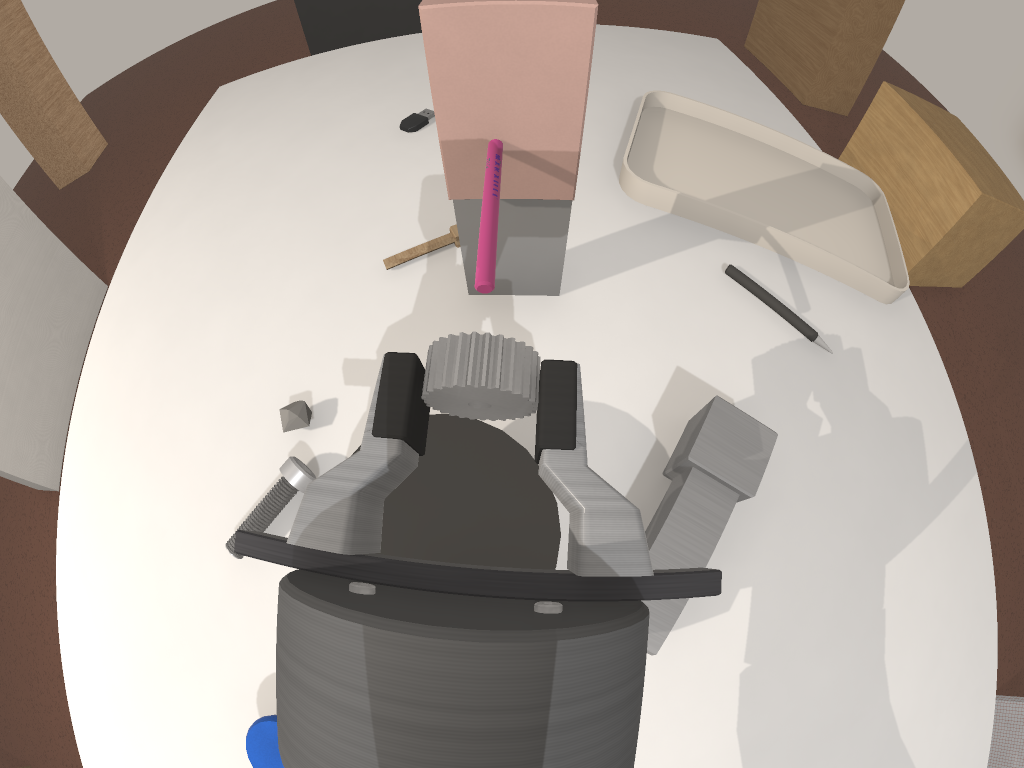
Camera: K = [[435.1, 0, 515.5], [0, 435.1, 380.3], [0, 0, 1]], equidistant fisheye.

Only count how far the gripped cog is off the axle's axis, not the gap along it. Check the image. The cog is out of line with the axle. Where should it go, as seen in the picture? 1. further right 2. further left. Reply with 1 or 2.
2

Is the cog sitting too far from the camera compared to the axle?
Yes

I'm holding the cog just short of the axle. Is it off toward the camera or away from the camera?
It's off away from the camera.

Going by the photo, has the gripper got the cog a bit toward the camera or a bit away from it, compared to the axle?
A bit away from the camera, 4.4 mm.

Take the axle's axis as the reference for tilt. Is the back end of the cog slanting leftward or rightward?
It slants leftward.

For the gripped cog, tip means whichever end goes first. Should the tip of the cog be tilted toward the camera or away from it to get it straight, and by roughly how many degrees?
Away from the camera, 3°
